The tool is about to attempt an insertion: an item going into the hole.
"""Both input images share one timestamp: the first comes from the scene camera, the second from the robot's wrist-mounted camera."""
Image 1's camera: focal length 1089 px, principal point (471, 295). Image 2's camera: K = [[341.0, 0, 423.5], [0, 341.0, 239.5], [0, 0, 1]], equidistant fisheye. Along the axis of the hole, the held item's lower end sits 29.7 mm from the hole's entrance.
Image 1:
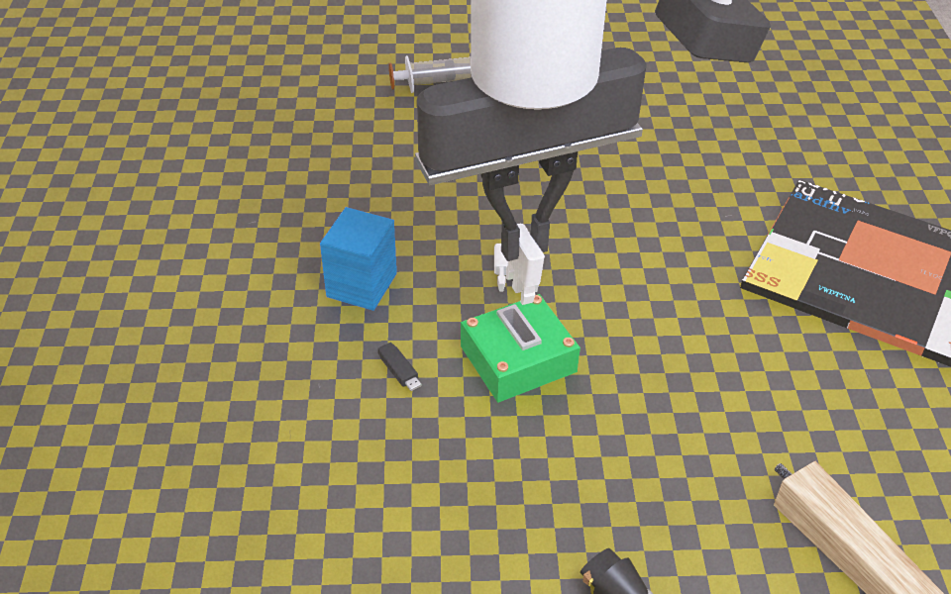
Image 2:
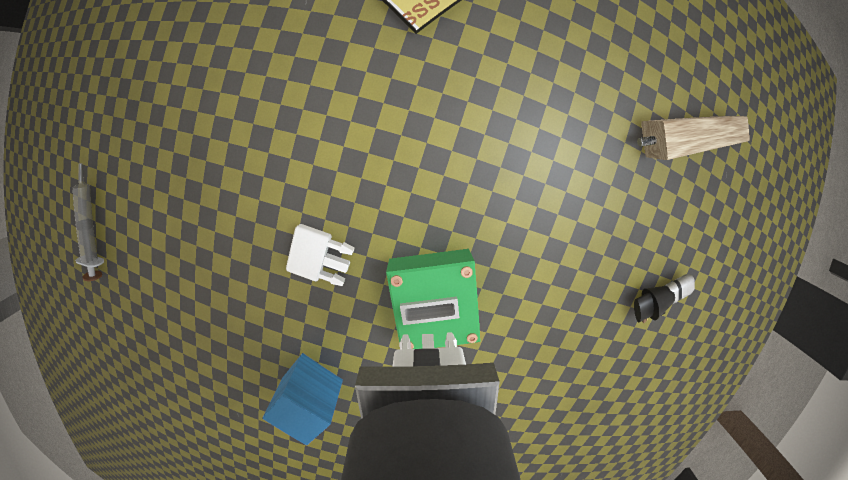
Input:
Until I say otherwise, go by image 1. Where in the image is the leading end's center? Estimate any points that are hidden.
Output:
(519, 289)

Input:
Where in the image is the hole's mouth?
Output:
(518, 325)

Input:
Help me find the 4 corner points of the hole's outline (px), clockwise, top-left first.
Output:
(501, 311), (513, 307), (536, 338), (524, 343)

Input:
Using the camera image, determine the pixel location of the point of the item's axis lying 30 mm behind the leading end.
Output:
(524, 252)

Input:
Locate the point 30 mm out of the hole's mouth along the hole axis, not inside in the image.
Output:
(521, 291)

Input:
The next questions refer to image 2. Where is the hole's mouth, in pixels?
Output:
(429, 312)

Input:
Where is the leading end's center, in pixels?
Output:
(427, 339)

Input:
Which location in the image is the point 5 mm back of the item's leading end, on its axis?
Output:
(428, 344)

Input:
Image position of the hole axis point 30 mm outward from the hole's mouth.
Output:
(432, 339)

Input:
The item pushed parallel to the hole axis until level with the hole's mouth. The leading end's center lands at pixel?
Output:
(426, 312)

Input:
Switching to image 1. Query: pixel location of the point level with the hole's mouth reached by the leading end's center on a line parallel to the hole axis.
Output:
(517, 322)

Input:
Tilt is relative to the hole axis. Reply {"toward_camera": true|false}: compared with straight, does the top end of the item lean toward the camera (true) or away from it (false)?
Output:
{"toward_camera": false}

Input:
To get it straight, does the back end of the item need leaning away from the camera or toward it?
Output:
Toward the camera

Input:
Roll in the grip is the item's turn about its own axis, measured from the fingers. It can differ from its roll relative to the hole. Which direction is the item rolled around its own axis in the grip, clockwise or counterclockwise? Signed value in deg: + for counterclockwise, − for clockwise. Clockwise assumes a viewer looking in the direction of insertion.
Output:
0.9

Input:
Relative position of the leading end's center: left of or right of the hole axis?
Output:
Left

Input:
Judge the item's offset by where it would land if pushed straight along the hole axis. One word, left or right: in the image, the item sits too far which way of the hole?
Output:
left

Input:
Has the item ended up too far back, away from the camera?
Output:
Yes

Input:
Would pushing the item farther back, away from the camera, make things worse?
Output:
Yes

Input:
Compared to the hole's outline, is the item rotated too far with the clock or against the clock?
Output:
with

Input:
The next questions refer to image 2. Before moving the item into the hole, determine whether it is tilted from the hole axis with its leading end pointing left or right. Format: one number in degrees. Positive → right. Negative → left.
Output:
0.2

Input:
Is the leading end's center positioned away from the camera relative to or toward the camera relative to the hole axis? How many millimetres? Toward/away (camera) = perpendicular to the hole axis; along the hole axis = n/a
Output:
0 mm
